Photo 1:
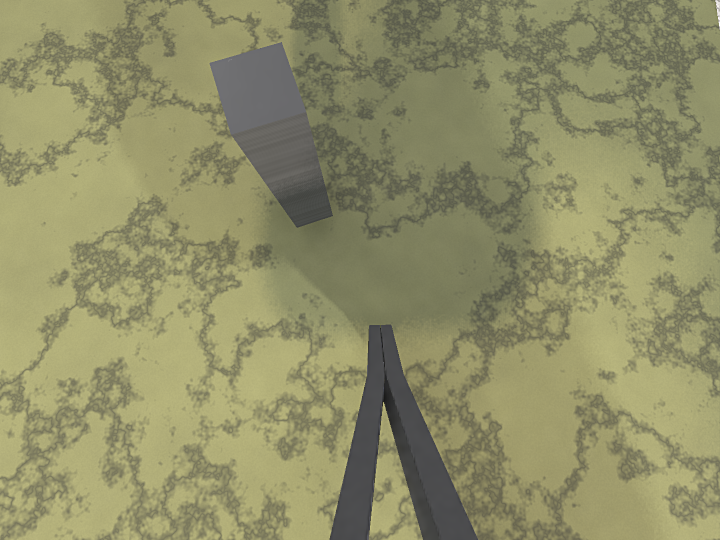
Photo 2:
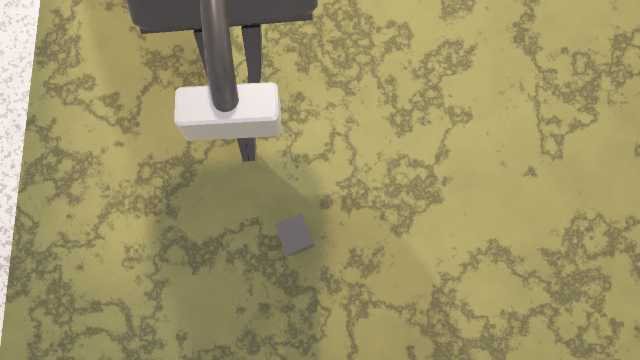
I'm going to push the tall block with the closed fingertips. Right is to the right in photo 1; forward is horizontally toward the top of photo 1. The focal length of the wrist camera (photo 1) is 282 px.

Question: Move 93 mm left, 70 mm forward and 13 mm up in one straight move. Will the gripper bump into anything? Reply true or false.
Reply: false
